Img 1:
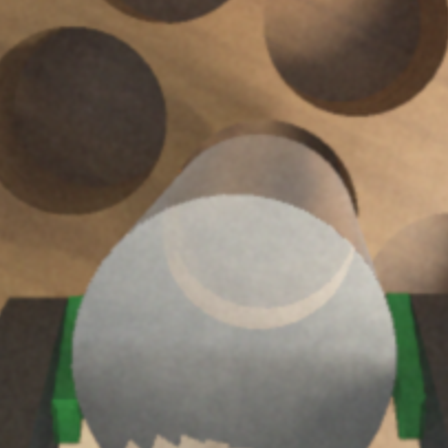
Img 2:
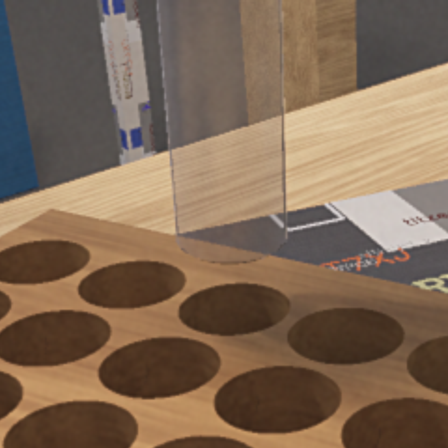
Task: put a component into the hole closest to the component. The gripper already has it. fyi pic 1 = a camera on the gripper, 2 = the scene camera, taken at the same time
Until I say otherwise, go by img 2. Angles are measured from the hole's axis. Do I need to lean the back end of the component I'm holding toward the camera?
No.

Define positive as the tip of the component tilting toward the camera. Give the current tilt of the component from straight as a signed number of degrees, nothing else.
-2

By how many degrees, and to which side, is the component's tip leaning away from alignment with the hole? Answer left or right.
2 degrees, left

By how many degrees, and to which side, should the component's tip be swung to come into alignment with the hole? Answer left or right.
2 degrees, right

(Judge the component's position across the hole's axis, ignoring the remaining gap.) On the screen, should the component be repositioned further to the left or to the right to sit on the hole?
It should be repositioned further to the left.

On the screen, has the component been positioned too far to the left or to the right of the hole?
It has been positioned too far to the right.

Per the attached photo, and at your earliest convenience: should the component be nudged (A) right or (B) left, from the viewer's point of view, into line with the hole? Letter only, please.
B
